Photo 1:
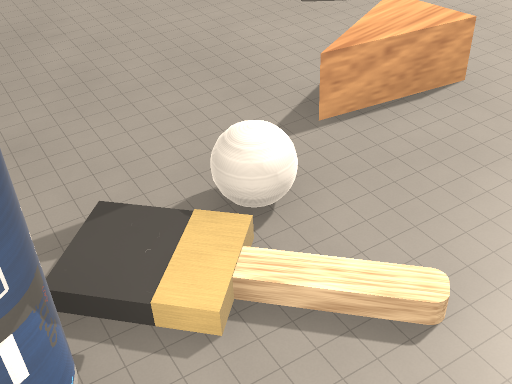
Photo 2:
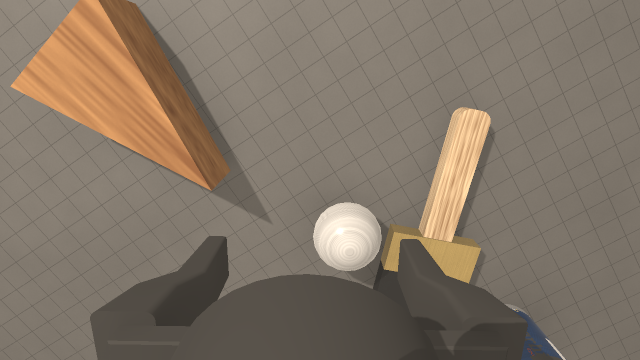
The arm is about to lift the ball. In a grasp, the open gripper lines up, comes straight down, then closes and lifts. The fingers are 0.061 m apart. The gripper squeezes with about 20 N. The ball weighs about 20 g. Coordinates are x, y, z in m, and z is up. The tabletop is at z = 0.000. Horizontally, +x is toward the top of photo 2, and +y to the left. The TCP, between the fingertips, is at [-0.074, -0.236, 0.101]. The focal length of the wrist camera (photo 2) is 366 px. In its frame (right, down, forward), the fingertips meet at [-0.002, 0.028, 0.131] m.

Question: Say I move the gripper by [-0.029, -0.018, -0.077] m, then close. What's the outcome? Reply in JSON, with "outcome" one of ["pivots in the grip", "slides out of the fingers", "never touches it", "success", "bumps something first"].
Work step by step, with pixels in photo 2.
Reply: Open fingertips: [294, 238] and [399, 239]
Their height above the table: 0.024 m
Way in: clear.
The fingers overlap it by 0.016 m from their tips.
Width at the pads: 0.038 m
Once gripped, the pads press on it about 10° from head-on.
Weight: about 20 g
Center of mass: [347, 236], 0.001 m horizontally from the middle of where it's gripped
The pads can hold that.
Answer: {"outcome": "success"}

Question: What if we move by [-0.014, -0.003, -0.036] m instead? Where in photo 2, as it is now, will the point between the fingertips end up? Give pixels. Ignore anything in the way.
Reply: [322, 247]

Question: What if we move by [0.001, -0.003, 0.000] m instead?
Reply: [323, 255]

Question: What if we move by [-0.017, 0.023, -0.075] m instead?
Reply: [275, 222]

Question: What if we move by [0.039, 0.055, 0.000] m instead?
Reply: [146, 151]

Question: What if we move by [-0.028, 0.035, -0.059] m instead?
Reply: [250, 252]

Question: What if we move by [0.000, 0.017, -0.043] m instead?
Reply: [278, 214]

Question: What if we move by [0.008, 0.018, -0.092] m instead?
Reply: [287, 171]

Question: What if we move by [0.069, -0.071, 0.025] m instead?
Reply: [606, 51]
